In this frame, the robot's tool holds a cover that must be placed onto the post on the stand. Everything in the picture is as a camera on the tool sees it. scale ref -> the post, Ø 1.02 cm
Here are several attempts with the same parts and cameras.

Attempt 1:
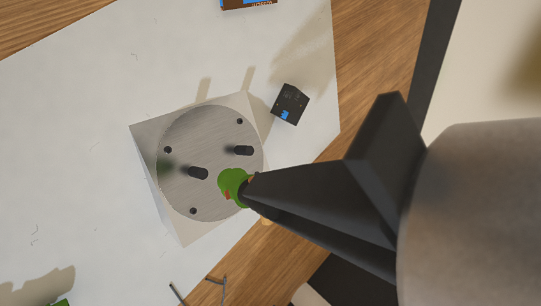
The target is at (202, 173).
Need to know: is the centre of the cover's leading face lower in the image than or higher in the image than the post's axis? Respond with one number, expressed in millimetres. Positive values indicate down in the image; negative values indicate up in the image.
-0.2

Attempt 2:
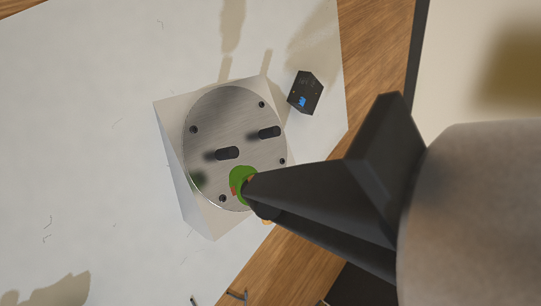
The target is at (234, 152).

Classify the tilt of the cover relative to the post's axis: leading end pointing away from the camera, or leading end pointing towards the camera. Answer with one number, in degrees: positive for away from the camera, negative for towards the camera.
18.8

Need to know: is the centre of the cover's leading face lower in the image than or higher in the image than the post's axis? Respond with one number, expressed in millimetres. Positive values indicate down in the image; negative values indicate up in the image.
18.8

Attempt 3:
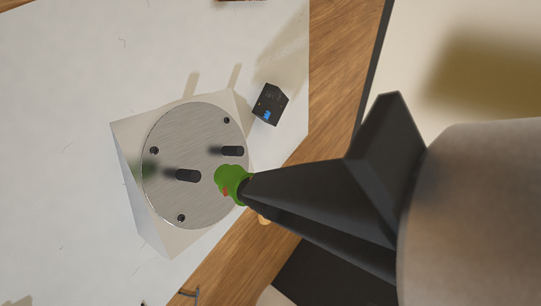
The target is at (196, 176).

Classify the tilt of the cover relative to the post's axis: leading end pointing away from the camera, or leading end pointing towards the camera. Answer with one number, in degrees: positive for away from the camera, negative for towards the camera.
5.5

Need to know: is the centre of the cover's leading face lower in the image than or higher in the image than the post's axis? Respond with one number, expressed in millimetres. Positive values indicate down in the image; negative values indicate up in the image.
-3.7
